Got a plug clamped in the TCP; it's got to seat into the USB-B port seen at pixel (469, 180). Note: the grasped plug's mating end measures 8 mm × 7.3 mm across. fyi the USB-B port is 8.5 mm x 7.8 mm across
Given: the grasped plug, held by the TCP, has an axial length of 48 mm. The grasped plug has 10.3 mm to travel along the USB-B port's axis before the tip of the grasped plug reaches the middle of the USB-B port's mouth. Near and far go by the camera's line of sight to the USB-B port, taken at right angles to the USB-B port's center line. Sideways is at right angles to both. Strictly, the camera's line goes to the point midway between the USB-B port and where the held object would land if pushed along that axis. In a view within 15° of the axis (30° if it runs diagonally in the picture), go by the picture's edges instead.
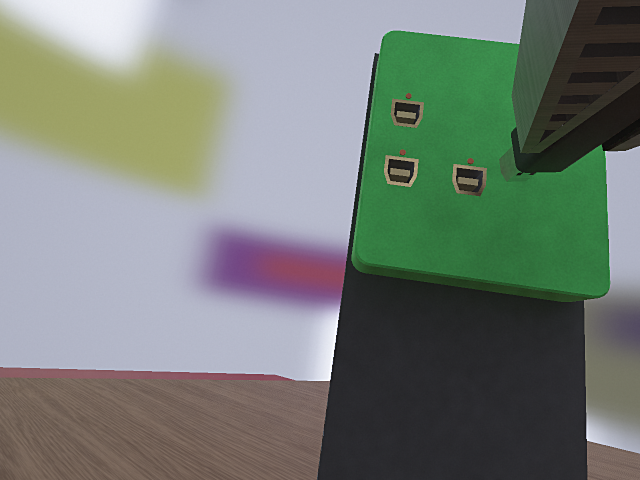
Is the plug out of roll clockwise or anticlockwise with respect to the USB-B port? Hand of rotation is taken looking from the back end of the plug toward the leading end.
anticlockwise

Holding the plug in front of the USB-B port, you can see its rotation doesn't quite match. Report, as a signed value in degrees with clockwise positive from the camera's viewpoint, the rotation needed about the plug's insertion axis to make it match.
+10 degrees

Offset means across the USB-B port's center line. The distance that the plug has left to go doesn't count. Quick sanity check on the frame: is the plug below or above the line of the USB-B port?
Below

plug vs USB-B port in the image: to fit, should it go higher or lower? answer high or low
high

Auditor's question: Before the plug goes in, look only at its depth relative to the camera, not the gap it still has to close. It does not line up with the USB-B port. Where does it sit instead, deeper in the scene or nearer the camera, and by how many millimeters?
Deeper in the scene, 5.6 mm

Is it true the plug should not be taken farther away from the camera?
Yes
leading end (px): (513, 170)
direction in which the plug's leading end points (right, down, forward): [0.01, 0.24, 0.97]
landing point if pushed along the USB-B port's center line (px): (497, 184)
